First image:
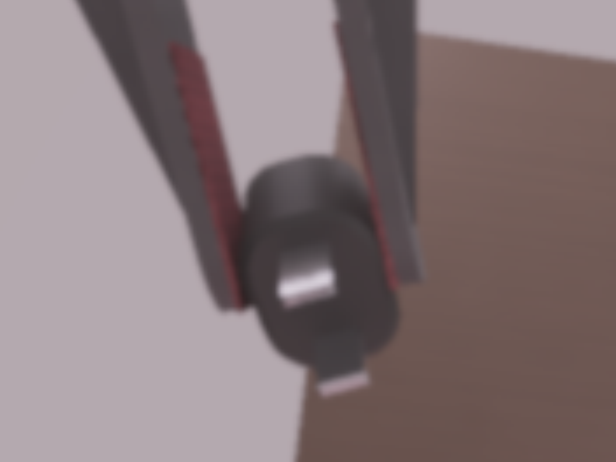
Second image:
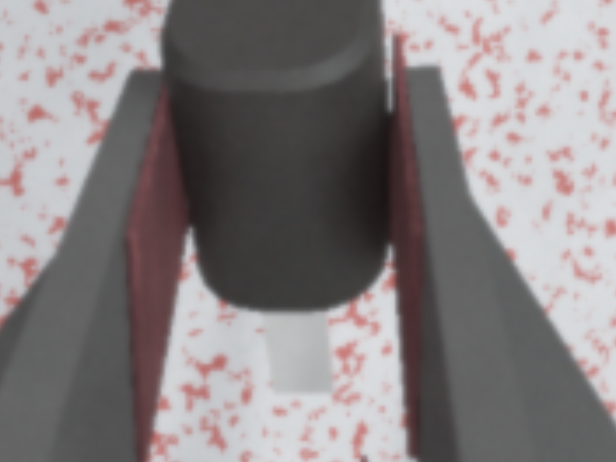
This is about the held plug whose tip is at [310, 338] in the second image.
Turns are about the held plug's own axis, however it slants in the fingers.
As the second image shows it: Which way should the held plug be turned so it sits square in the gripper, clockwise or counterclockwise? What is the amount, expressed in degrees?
Counterclockwise, 5°

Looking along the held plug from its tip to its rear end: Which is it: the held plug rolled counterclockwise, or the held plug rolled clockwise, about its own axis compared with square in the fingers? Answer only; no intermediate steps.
Counterclockwise

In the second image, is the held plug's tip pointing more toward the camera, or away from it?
Away

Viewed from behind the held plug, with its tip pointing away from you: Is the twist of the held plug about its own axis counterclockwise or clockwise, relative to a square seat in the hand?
Clockwise
